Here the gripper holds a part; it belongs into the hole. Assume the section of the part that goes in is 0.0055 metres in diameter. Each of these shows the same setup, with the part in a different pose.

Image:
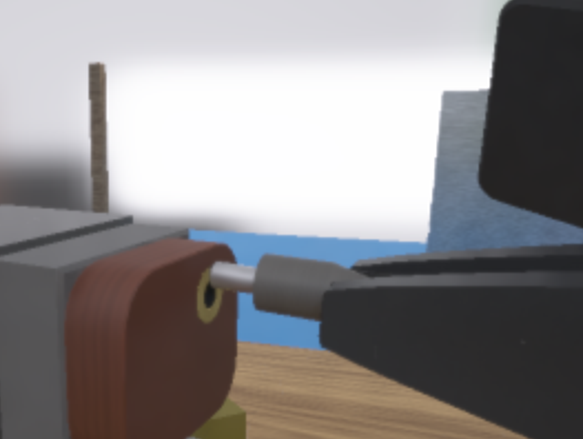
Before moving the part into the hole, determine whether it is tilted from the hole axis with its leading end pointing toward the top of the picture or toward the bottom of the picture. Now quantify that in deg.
1° up
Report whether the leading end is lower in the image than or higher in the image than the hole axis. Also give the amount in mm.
4.3 mm higher
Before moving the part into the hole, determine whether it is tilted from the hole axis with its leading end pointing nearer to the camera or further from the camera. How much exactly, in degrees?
3° nearer
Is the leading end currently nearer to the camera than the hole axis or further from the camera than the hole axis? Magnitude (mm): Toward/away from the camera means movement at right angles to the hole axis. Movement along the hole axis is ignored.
1.0 mm nearer
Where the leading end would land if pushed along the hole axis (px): (210, 273)

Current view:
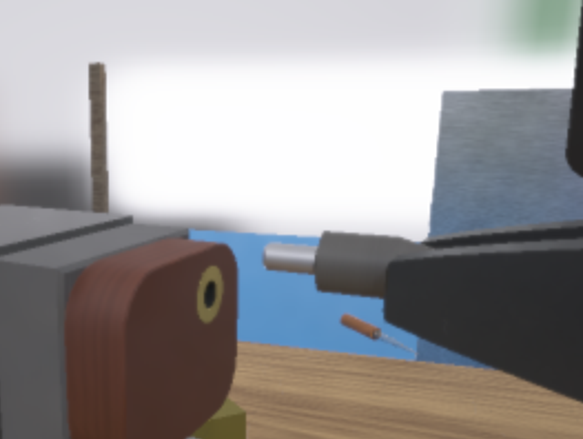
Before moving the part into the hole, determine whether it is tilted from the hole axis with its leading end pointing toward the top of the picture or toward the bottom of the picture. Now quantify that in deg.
1° down
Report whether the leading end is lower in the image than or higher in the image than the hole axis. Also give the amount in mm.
9.2 mm higher
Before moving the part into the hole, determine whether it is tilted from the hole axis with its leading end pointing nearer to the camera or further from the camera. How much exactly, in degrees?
6° nearer
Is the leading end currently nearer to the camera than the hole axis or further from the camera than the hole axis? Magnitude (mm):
1.9 mm nearer
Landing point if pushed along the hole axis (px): (211, 250)

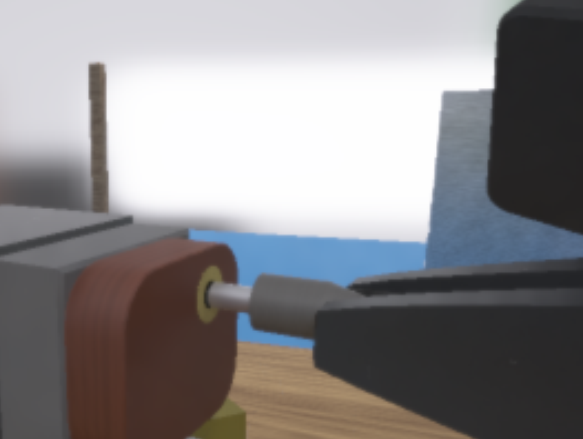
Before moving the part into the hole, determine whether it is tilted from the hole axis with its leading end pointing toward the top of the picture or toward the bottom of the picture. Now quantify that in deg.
0°
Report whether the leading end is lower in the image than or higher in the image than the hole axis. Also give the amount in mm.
0.0 mm
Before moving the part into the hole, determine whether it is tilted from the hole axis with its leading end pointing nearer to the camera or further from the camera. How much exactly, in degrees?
0°
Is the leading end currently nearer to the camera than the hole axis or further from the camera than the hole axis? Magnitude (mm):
0.0 mm
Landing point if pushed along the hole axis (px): (210, 294)

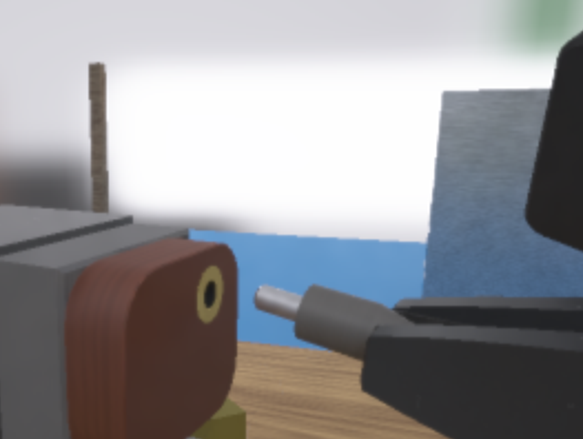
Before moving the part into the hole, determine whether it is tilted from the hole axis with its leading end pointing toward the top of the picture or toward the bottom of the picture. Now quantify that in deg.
9° up
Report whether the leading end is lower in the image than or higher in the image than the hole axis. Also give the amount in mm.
1.1 mm higher
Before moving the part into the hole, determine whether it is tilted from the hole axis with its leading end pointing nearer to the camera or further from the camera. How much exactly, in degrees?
2° further
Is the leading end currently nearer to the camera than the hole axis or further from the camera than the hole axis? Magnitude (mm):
5.9 mm further
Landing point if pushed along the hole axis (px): (222, 290)

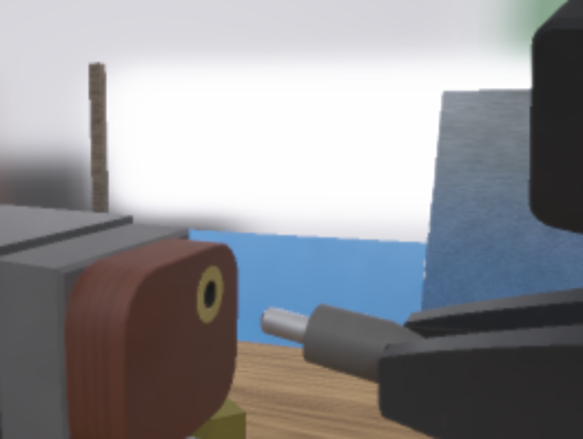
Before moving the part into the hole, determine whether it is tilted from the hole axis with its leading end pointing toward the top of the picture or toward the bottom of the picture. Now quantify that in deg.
6° up
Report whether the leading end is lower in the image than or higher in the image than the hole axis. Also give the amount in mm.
3.4 mm lower
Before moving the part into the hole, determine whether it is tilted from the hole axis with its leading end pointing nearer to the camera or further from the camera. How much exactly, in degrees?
5° further
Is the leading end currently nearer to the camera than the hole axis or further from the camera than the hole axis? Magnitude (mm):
1.6 mm further
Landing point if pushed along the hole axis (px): (210, 310)

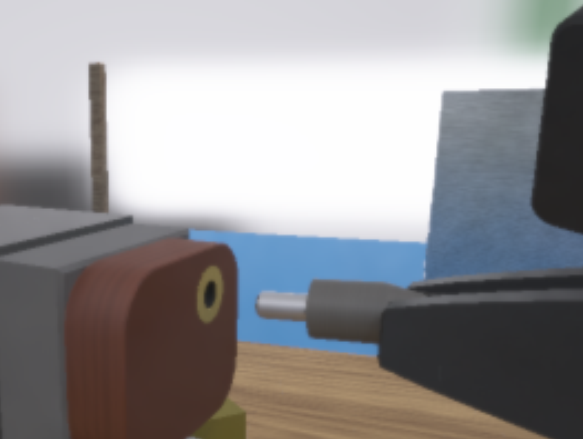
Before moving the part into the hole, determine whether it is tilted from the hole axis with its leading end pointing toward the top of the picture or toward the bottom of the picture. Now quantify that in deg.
4° down
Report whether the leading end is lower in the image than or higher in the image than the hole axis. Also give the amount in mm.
0.6 mm lower
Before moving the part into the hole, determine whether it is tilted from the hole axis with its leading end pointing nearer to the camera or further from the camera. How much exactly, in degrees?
4° nearer
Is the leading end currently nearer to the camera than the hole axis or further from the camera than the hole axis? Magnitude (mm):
1.0 mm further
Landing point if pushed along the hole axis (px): (211, 297)

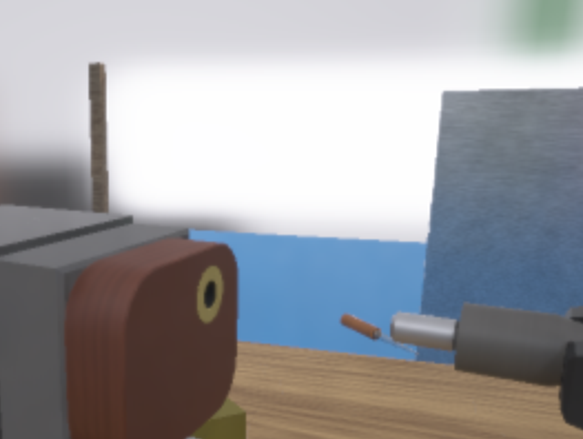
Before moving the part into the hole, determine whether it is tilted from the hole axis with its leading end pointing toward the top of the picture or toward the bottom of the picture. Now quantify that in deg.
0°
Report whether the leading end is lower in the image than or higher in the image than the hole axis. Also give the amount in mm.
0.9 mm lower
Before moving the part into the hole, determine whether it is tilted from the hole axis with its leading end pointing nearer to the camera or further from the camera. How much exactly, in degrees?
0°
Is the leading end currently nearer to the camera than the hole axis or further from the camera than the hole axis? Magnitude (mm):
0.9 mm nearer
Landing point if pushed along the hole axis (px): (207, 298)

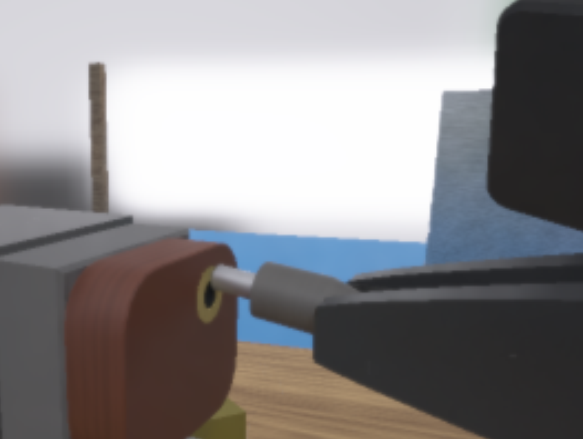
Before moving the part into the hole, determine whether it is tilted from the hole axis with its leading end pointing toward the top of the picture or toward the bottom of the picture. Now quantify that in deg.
7° up
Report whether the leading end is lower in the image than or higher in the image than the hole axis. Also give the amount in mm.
3.8 mm higher
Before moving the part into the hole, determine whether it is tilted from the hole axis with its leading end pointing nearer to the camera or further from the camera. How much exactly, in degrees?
2° further
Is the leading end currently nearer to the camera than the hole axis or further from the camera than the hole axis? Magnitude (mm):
0.3 mm further
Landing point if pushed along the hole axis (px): (213, 276)
